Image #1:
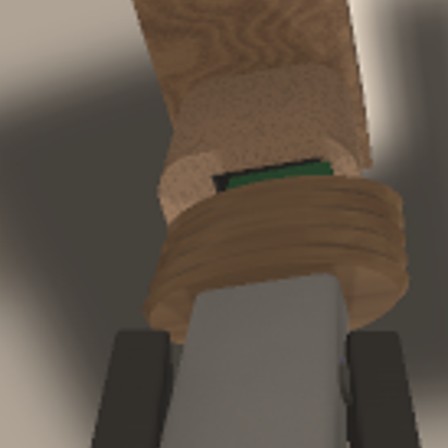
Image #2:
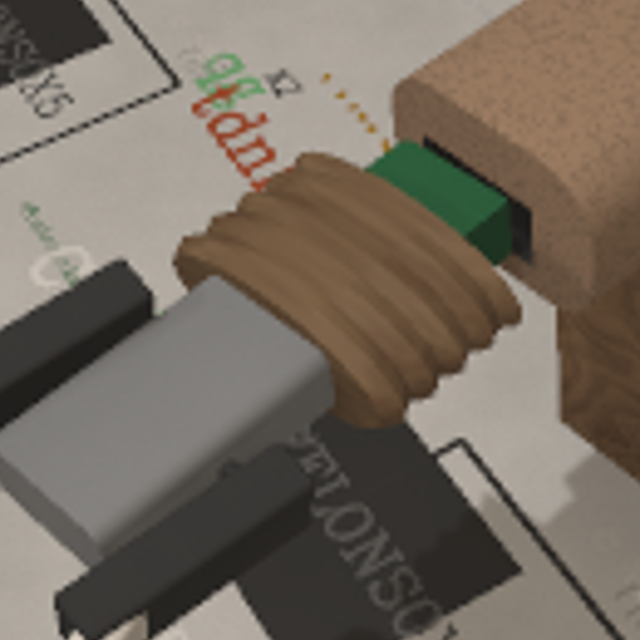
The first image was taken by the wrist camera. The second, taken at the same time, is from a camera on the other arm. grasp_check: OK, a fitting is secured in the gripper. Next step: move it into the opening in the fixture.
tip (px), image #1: [286, 189]
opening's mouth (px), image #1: [272, 191]
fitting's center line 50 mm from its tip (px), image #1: [266, 351]
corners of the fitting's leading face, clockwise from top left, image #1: [232, 177], [328, 160], [339, 201], [245, 217]
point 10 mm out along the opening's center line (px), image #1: [270, 217]
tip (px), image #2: [460, 193]
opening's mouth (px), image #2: [477, 200]
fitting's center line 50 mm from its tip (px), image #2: [214, 383]
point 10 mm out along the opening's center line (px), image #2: [429, 234]
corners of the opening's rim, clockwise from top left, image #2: [426, 138], [527, 210], [530, 262], [431, 190]
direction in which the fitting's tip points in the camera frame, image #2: [0.69, -0.54, 0.49]
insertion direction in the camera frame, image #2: [0.72, -0.51, 0.47]
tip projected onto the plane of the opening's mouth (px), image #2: [463, 191]
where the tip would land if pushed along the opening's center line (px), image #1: [286, 188]

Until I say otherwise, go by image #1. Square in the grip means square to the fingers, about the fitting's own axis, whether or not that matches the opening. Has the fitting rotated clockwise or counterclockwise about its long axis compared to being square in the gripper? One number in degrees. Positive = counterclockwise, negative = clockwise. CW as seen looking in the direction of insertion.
15

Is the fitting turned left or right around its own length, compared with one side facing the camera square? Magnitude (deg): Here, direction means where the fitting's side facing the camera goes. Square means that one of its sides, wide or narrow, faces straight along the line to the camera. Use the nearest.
left, 20°

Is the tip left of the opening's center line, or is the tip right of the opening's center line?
right

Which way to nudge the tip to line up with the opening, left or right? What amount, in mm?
left, 3 mm

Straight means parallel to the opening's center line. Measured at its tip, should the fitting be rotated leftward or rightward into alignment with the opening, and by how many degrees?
Leftward, 3°

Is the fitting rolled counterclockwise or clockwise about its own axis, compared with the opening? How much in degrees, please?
counterclockwise, 2°
